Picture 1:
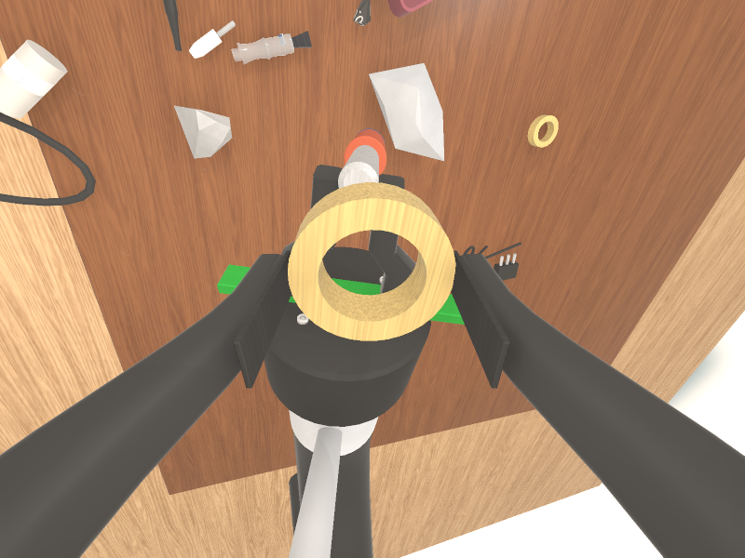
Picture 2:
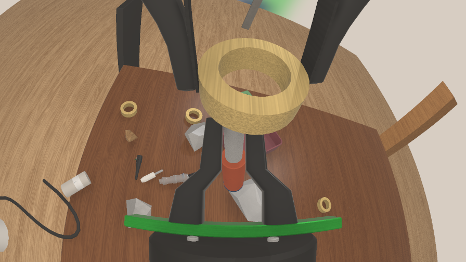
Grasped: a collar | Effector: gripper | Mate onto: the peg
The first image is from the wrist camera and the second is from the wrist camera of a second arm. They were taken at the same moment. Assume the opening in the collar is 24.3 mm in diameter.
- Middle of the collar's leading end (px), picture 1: (370, 256)
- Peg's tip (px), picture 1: (358, 184)
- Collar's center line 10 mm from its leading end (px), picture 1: (372, 277)
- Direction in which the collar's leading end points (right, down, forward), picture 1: [-0.05, -0.55, 0.83]
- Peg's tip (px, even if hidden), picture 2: (234, 107)
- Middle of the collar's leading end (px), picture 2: (250, 91)
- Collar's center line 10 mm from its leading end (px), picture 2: (255, 71)
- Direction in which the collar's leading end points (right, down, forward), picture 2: [-0.08, 0.50, 0.86]
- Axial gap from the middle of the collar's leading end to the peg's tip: 23.1 mm
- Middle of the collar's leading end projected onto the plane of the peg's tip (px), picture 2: (247, 127)
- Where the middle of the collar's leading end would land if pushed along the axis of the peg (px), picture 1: (372, 226)

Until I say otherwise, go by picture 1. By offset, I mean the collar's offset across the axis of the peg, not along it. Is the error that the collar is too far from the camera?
Yes

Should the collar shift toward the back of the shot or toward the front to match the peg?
Toward the front

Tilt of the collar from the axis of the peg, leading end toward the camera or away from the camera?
Toward

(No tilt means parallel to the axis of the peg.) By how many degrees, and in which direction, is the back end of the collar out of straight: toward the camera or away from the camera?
4°, away from the camera

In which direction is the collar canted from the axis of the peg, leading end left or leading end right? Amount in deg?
5° left
